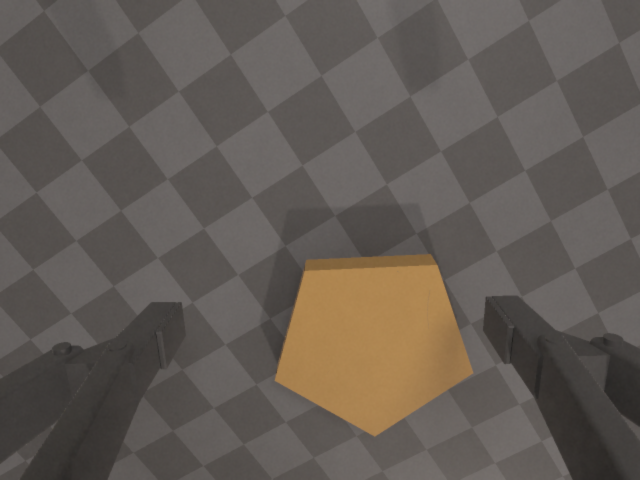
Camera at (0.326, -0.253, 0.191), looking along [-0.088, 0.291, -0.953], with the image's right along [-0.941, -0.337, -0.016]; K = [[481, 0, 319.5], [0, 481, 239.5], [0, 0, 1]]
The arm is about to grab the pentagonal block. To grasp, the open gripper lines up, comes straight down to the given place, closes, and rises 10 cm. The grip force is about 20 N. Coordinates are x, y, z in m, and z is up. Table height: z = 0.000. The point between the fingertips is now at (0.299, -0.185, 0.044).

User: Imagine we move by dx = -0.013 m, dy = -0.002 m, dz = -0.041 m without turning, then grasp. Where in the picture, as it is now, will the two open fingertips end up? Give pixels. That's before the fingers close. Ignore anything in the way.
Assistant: (243, 279) and (485, 274)

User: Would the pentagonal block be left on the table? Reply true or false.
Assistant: false
